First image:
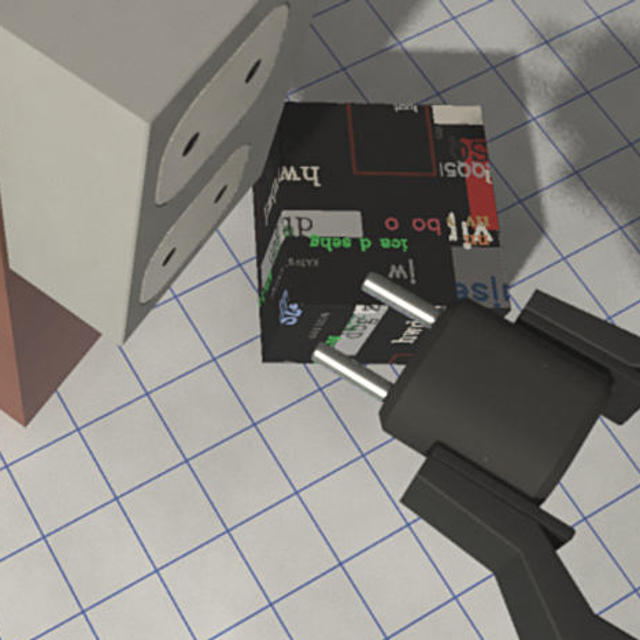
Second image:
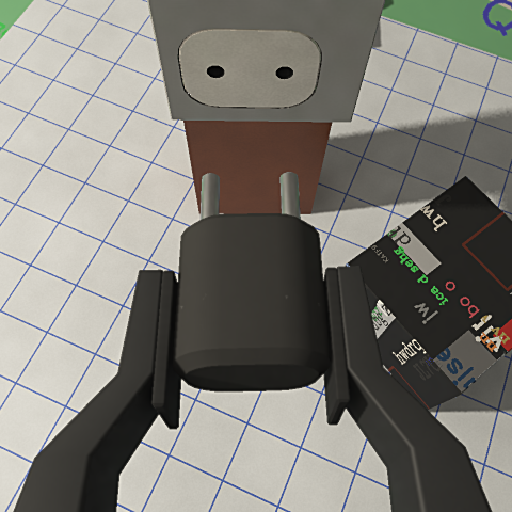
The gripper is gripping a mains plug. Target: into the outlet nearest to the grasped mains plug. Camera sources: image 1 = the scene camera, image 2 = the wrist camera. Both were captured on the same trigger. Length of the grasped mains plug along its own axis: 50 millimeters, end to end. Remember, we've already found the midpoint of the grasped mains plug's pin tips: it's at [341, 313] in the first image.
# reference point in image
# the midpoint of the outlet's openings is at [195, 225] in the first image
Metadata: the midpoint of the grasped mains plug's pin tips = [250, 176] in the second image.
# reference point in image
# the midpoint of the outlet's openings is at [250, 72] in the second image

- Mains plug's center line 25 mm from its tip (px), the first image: [451, 379]
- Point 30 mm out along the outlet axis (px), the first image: [313, 304]
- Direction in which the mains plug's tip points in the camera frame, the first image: [-0.80, -0.52, 0.30]
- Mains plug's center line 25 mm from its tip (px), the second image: [250, 266]
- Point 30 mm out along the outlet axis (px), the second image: [250, 165]
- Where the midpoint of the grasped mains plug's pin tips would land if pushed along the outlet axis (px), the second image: [249, 62]
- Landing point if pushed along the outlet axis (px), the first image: [196, 216]
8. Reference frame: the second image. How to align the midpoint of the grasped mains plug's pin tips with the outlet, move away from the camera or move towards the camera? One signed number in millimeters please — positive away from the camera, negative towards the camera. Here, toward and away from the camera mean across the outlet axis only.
3.9
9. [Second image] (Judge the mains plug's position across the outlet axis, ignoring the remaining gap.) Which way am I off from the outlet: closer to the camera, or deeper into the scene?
Closer to the camera.
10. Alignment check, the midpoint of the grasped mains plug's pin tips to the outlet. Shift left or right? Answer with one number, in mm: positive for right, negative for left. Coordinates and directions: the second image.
0.1
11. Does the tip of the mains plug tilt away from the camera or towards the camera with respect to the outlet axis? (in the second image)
Away
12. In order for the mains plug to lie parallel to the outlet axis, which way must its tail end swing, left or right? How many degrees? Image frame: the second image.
0°
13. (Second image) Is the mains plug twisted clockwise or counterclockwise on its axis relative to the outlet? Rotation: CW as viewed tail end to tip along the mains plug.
Counterclockwise
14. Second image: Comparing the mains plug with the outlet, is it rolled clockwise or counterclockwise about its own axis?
Counterclockwise
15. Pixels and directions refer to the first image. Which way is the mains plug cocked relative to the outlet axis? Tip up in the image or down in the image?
Down
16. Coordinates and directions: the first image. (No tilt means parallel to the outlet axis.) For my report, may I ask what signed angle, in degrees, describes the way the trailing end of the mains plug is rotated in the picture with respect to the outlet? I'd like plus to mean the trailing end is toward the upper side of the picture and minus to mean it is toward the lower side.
+3°
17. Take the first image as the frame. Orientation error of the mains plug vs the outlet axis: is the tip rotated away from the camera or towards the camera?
Away
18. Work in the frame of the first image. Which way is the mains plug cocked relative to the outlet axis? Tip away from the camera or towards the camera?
Away
